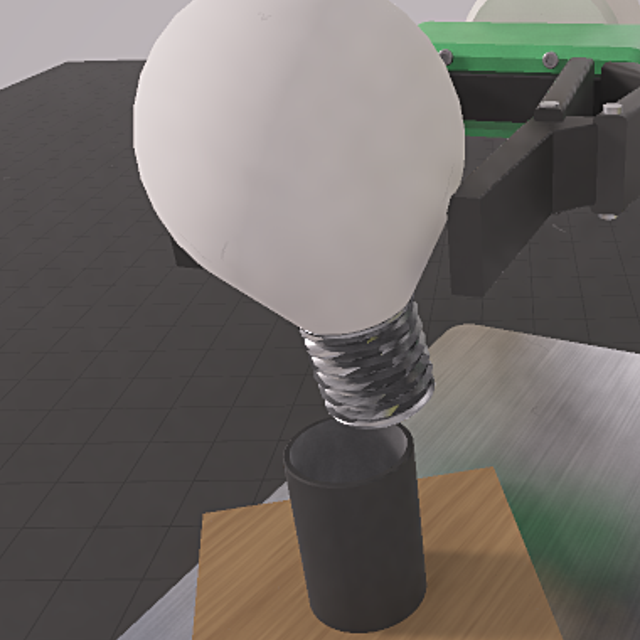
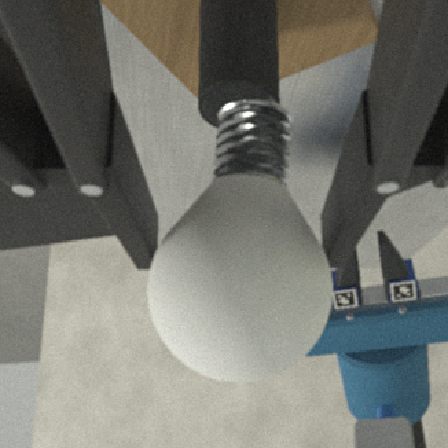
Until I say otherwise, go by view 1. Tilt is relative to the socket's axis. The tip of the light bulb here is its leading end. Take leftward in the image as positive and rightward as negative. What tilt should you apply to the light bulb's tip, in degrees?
9°
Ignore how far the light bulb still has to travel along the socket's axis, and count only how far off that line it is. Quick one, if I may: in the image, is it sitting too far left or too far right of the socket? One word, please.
right
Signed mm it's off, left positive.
-8.9 mm
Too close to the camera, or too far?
Too far.
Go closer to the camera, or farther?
Closer.
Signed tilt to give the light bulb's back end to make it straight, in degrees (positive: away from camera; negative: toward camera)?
+5°
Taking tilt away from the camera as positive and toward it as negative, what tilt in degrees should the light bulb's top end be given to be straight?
+5°
